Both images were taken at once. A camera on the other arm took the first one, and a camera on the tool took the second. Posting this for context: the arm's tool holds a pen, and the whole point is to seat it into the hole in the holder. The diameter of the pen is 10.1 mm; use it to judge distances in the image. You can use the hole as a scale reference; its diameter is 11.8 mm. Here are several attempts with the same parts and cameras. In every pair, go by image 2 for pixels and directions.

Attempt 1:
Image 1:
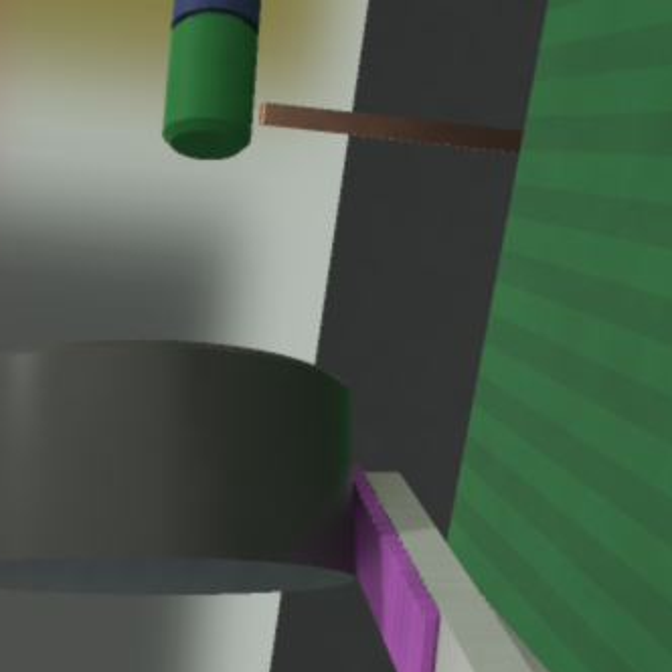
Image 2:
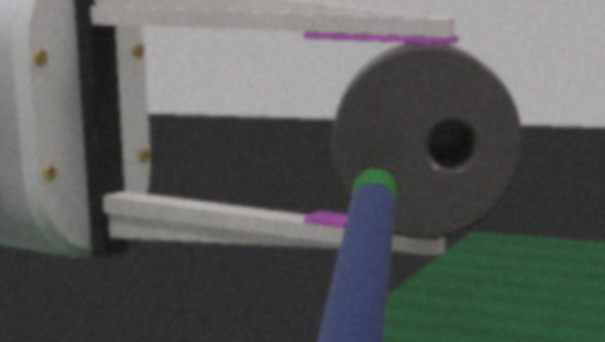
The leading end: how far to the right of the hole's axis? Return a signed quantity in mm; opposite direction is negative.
-19

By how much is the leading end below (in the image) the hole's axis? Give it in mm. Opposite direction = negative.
6

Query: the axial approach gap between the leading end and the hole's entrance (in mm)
26

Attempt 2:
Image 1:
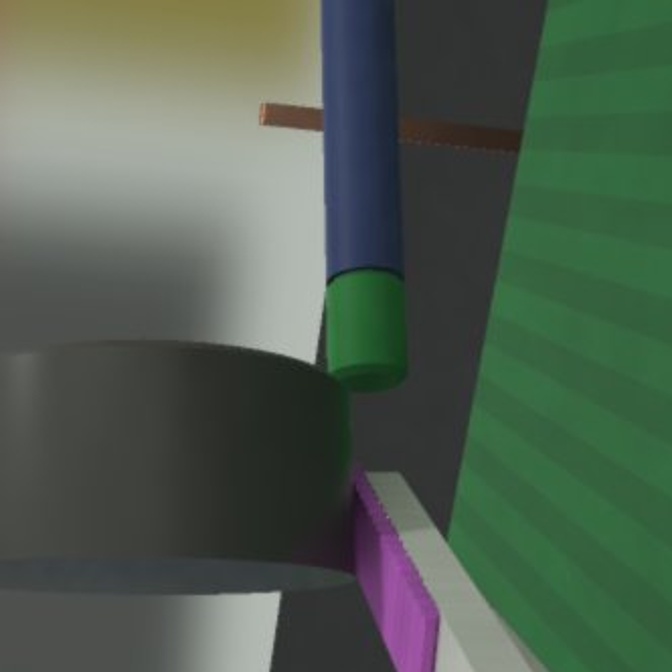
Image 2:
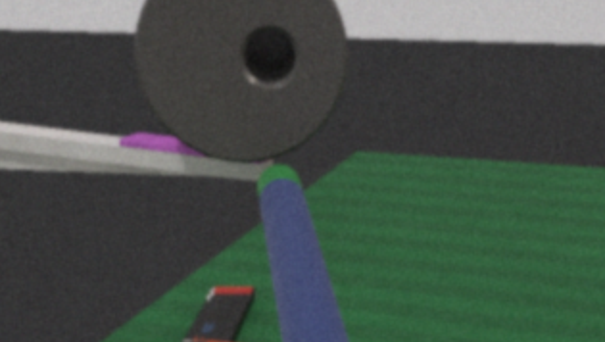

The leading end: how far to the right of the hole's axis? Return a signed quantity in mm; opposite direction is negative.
1

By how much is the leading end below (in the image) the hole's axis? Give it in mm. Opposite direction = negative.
28

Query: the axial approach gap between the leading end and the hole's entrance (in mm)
4

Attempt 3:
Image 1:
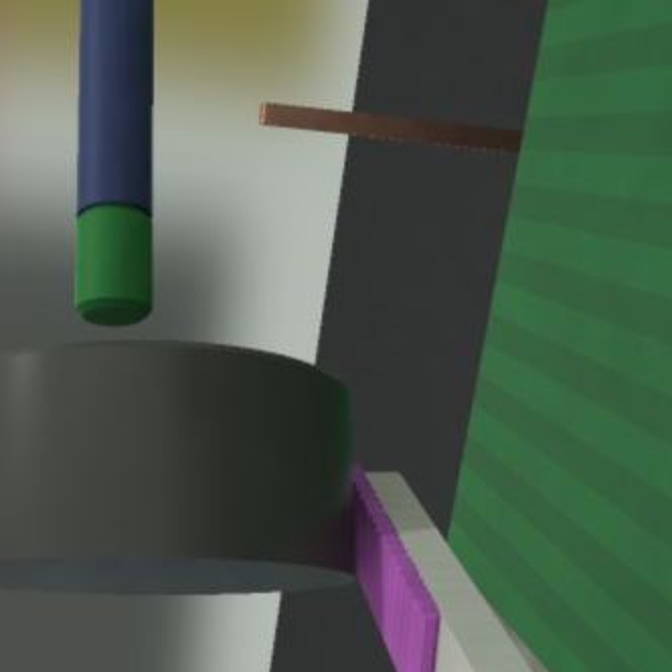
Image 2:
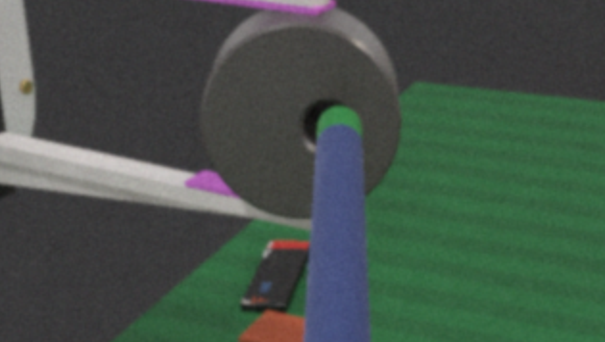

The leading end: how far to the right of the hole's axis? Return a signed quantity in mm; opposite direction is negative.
3

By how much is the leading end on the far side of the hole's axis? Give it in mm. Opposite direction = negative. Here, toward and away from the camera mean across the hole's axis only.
-4

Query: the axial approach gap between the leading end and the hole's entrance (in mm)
13

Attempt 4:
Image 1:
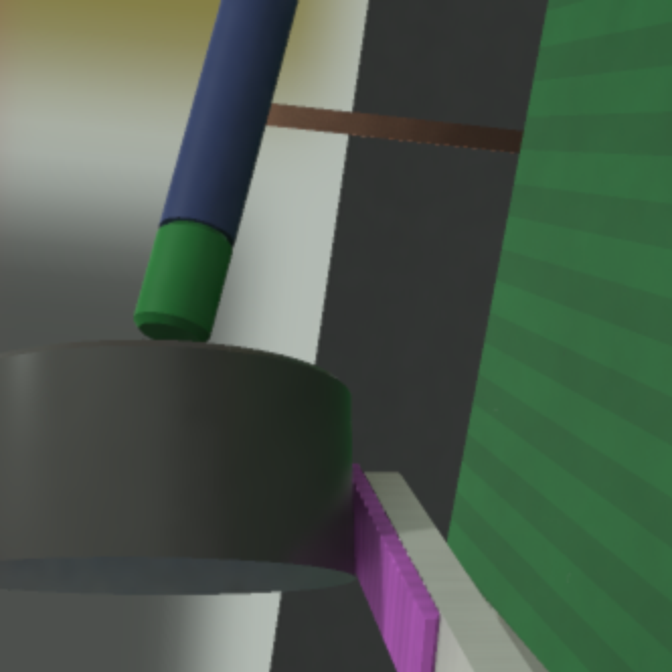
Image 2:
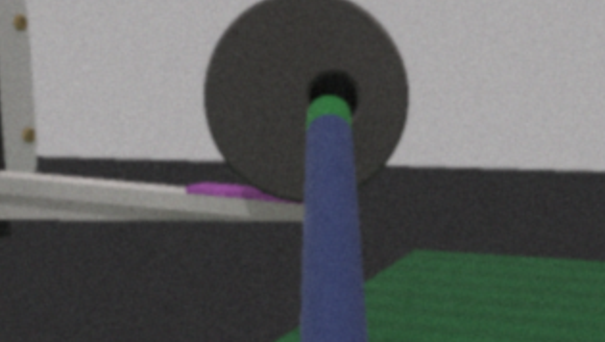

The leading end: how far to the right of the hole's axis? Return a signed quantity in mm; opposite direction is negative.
-1

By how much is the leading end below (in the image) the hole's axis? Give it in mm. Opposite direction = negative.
3

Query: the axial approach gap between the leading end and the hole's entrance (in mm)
9

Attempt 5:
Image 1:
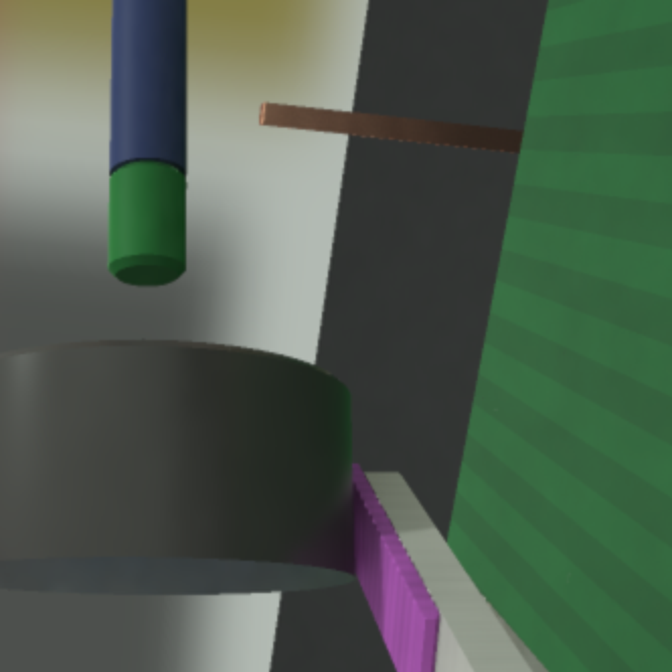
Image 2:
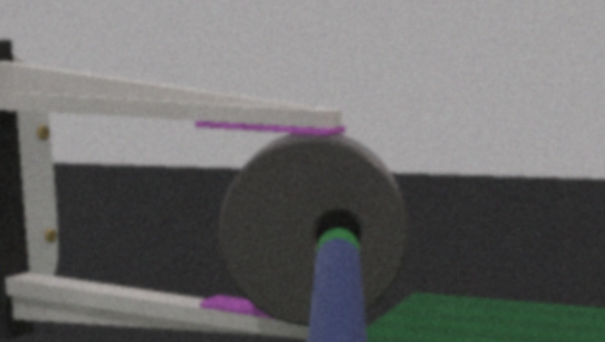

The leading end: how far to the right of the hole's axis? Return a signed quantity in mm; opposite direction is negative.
0

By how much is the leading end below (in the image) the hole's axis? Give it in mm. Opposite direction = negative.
0

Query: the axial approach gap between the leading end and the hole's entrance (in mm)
17

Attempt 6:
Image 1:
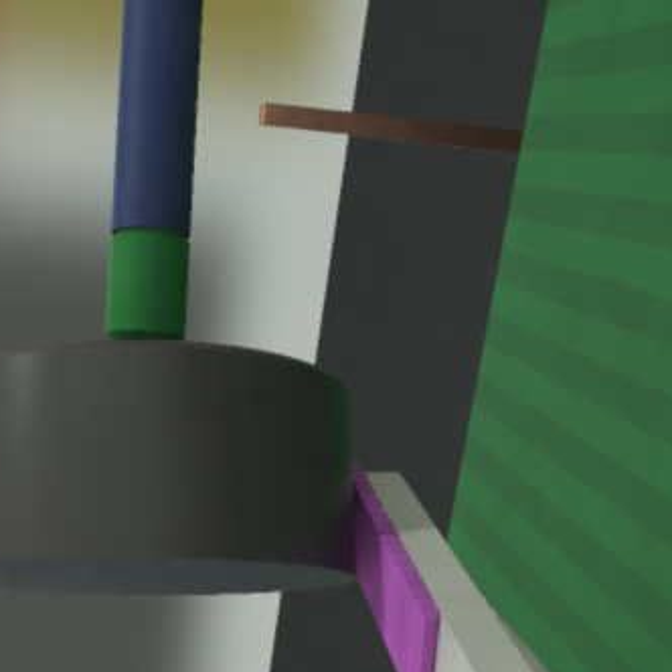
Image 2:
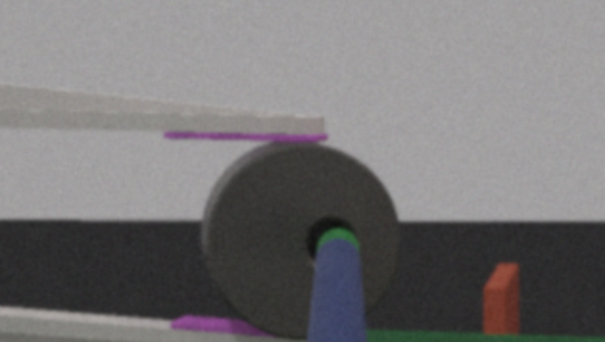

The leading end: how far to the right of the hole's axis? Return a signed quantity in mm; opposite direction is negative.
0

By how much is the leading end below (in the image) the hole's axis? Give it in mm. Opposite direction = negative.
0

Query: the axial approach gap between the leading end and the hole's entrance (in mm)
9
